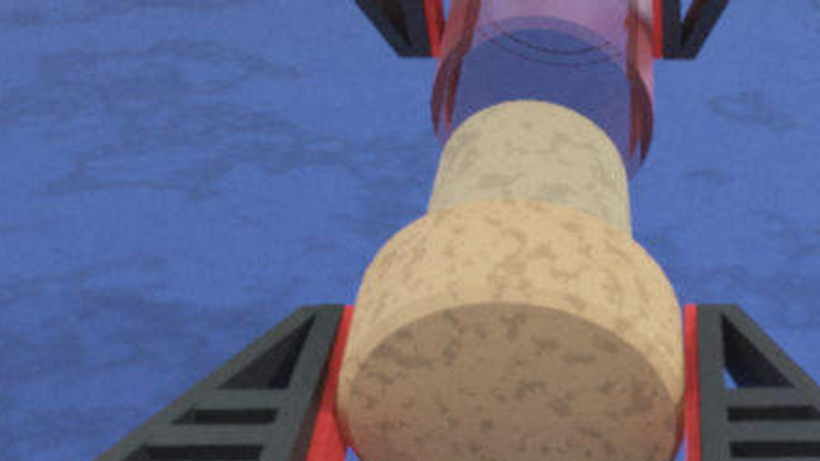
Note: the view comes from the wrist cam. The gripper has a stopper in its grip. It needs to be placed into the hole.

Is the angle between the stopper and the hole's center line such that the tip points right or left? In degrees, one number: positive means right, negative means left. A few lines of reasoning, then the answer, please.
Tip at x=534, y=185
30 mm back along its center line: x=519, y=368
If it were straight, that would be at x=515, y=372
The difference has a component of 3.9 px right
At about 10.84 px/mm, that's 3.9 / 10.84 = 0.4 mm
Its rear end leans asin(0.4 / 30) = 1° that way, so its tip points left
Final answer: -1
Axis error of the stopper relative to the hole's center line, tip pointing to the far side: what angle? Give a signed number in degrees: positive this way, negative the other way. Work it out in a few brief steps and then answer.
If it were straight, the stopper would be seen about 35° from end-on
It's seen about 34° from end-on
Its rear end leans 35 - 34 = 1° to the near side, so its tip points to the far side
Final answer: 1
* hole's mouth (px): x=543, y=120
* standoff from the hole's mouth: 12.1 mm
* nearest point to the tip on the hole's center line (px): x=537, y=181
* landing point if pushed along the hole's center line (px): x=540, y=123
